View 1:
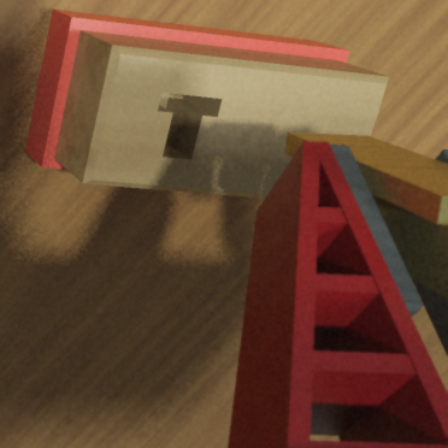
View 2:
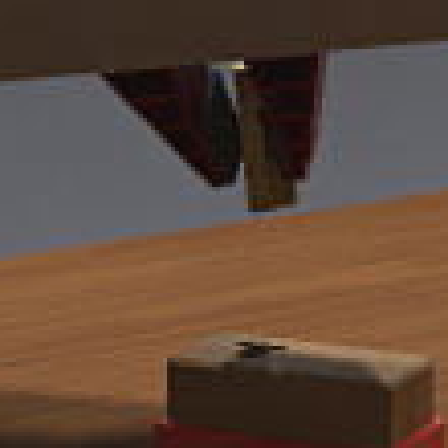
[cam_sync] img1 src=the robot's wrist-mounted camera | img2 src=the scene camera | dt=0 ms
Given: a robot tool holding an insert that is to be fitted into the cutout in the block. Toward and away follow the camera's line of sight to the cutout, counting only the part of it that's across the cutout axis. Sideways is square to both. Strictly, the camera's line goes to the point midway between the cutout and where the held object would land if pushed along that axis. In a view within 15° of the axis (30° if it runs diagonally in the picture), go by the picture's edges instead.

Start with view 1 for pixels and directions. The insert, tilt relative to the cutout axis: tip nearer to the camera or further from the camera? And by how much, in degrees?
Further, 10°
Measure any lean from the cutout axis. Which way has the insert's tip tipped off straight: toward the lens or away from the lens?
Away from the lens, by 10°.
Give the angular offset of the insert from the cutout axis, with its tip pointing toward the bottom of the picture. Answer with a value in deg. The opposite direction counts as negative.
1
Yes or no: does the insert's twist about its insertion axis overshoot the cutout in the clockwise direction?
No
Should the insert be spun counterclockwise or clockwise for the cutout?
Clockwise
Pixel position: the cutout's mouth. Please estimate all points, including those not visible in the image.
(184, 127)
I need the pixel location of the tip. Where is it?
(319, 172)
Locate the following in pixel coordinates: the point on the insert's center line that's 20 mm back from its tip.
(420, 219)
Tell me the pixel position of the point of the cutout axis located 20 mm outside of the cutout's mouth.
(256, 168)
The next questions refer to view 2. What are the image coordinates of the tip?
(268, 209)
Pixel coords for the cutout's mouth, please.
(254, 351)
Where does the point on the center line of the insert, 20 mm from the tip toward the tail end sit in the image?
(258, 113)
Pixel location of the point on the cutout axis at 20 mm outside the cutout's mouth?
(254, 258)
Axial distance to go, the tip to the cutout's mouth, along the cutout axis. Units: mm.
29.9 mm
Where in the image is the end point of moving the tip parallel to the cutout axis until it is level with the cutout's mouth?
(268, 348)
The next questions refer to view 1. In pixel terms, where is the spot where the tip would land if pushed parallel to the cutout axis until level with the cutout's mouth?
(198, 109)
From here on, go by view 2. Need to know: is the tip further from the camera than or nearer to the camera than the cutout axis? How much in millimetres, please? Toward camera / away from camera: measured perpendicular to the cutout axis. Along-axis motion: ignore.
Further, 2.3 mm
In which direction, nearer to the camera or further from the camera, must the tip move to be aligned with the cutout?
Nearer
